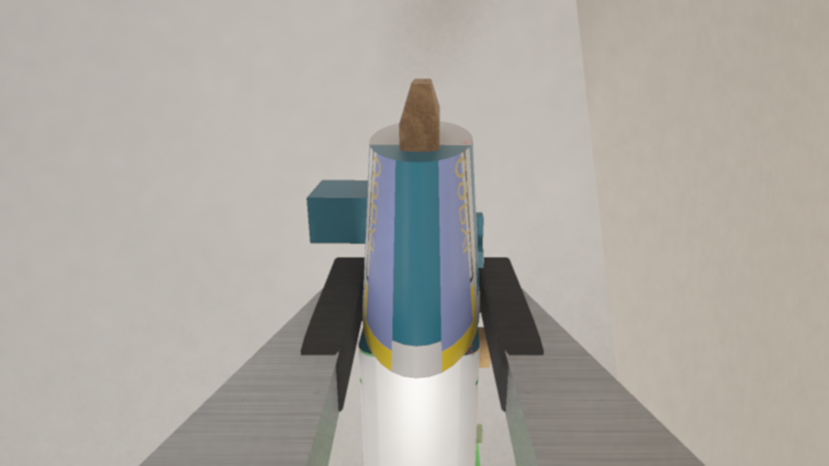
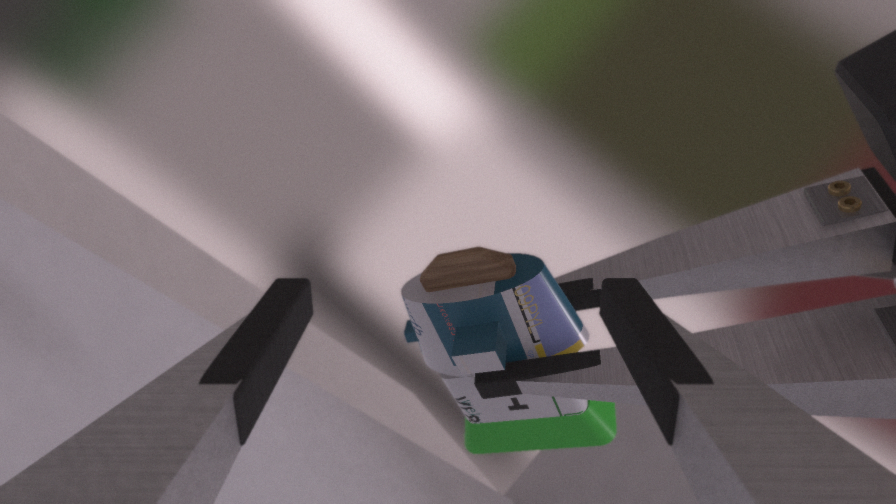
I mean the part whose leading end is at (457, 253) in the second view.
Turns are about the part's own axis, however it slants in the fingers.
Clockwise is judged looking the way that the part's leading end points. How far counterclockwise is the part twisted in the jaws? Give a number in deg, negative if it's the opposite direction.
1.9

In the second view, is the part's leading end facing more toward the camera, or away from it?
Toward

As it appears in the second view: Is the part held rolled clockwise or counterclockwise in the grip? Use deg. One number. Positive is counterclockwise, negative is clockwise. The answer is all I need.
-1.9

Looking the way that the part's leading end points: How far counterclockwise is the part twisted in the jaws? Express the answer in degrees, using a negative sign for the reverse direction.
1.9
